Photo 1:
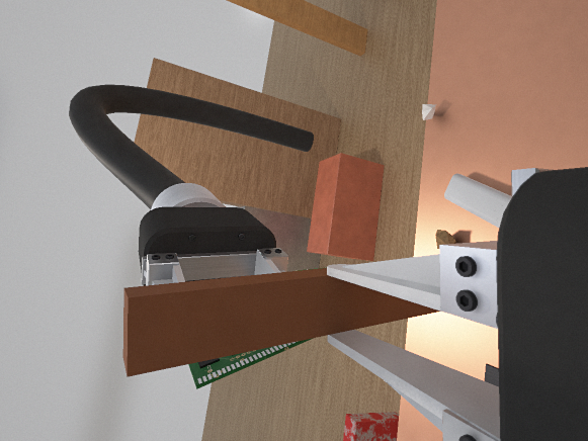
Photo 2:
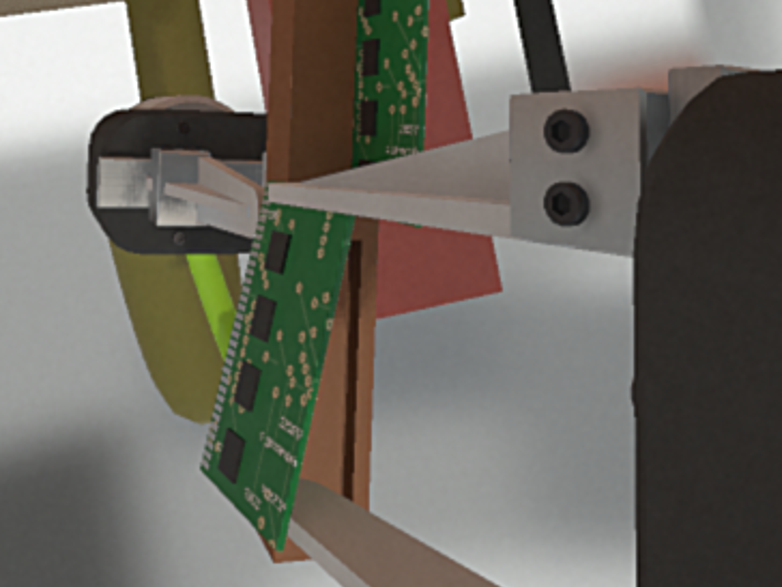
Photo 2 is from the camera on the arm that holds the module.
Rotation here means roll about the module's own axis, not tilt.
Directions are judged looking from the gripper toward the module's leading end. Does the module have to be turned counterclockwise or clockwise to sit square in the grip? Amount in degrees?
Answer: 14° counterclockwise
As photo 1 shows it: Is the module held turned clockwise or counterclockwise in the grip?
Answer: counterclockwise
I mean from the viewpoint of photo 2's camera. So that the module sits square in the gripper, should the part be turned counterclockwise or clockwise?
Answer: counterclockwise
